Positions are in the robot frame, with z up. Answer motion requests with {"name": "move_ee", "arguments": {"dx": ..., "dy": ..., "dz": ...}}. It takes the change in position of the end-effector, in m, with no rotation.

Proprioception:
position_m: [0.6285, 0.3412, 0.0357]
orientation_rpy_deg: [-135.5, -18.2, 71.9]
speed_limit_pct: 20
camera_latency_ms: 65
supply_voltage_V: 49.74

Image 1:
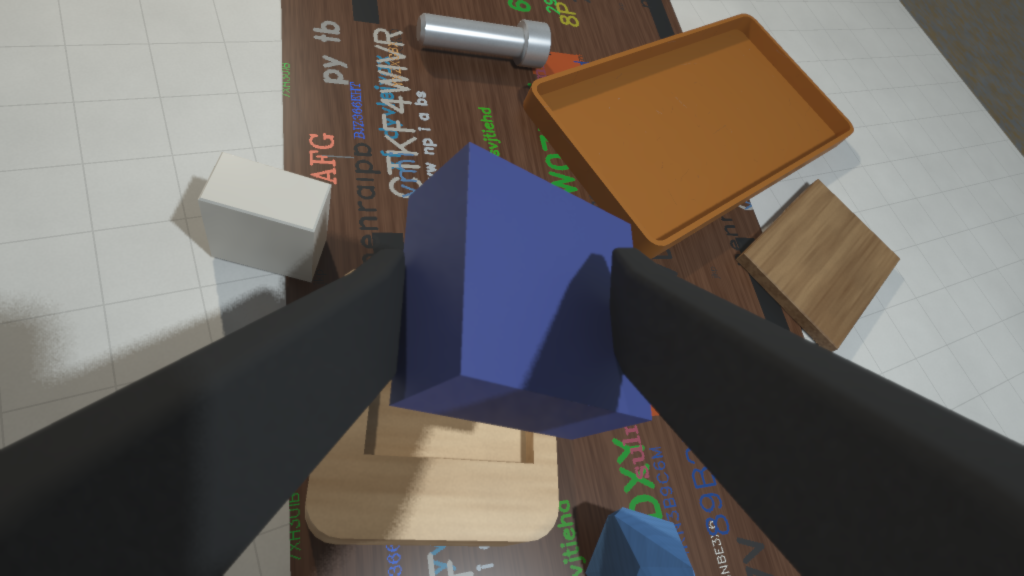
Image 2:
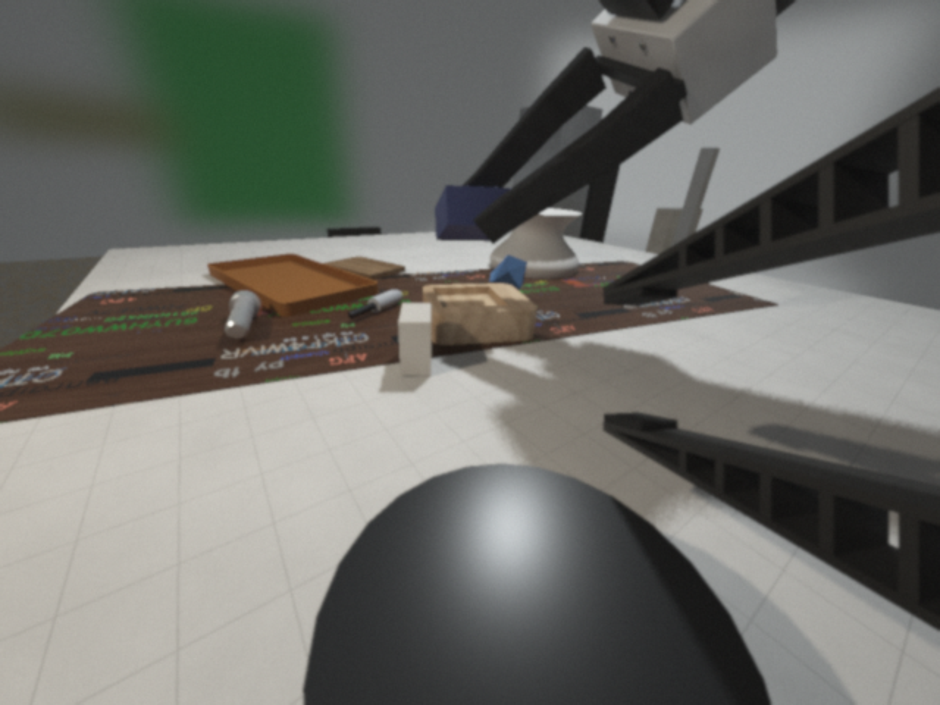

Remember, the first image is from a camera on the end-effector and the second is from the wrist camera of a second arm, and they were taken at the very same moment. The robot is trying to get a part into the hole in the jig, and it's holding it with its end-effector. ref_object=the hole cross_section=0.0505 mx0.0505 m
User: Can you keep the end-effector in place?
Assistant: {"name": "move_ee", "arguments": {"dx": 0.0000, "dy": 0.0000, "dz": 0.0000}}
